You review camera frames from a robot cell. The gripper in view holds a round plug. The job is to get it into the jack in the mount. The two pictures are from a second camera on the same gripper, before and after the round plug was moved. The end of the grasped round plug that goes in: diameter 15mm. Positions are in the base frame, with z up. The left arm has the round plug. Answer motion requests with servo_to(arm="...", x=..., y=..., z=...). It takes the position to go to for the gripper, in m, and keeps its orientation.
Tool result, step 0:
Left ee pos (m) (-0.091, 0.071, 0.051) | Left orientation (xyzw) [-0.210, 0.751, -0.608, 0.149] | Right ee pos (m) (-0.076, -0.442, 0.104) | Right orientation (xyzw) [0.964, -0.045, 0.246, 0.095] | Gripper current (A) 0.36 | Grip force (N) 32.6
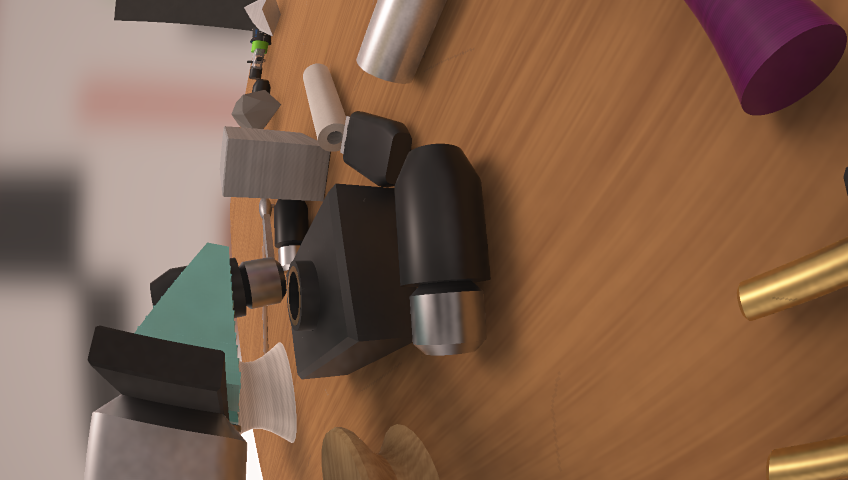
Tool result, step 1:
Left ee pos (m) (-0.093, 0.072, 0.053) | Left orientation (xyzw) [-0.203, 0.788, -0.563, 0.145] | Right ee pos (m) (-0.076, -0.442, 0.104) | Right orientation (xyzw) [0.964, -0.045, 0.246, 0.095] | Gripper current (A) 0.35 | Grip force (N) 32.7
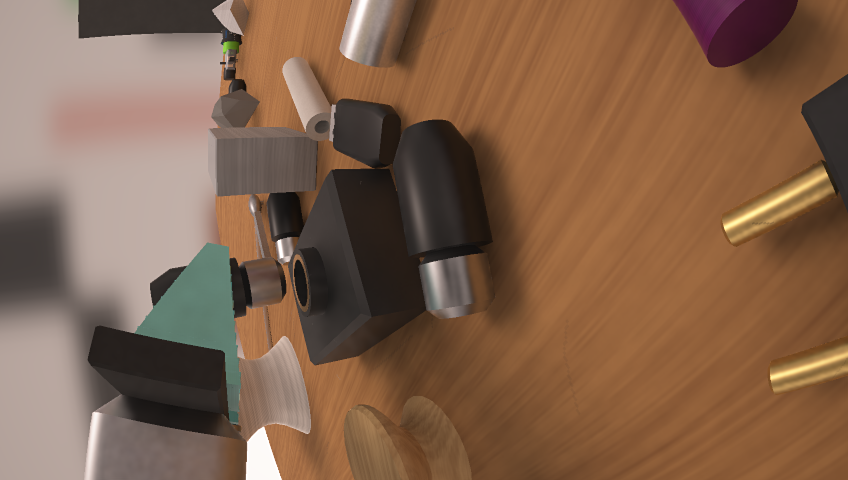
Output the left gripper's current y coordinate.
0.072 m
